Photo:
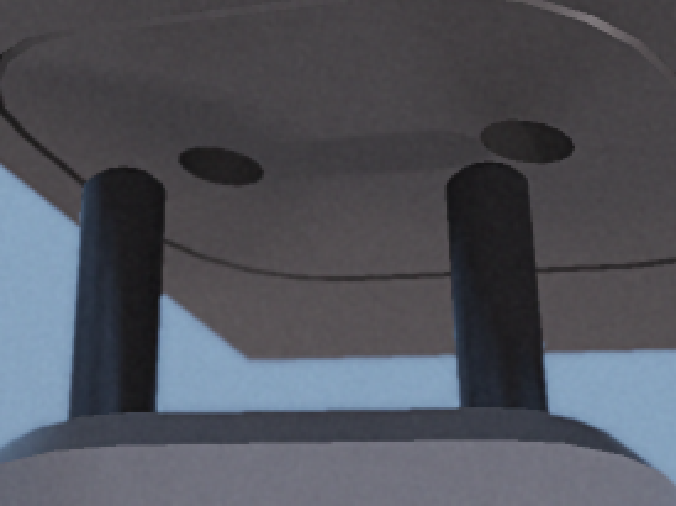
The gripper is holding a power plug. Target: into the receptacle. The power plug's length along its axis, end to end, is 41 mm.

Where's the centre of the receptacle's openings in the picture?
[367, 154]
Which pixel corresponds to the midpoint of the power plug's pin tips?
[305, 180]
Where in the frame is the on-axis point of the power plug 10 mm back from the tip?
[307, 361]
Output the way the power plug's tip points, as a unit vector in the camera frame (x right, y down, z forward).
[-0.01, -0.76, 0.65]
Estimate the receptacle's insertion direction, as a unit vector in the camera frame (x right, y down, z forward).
[0.16, -0.80, 0.58]
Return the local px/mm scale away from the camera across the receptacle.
7.8
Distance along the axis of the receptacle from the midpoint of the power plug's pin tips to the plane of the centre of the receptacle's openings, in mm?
3.6 mm
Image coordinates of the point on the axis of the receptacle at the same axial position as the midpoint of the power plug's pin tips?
[357, 215]
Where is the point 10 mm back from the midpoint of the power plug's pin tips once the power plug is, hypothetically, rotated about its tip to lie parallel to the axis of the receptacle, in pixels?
[271, 365]
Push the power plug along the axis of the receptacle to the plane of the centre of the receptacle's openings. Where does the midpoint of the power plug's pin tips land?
[316, 119]
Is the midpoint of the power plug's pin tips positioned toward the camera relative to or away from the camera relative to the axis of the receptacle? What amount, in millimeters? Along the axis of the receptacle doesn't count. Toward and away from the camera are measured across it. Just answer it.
toward, 3.2 mm
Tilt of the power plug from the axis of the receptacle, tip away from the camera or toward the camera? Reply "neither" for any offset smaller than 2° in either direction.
away
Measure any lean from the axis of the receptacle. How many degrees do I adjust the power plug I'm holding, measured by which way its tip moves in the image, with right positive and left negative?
10°
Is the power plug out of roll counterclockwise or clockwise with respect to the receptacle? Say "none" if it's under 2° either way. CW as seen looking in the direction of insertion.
clockwise
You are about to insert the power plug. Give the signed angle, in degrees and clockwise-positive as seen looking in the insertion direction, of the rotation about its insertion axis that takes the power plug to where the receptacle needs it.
-28°
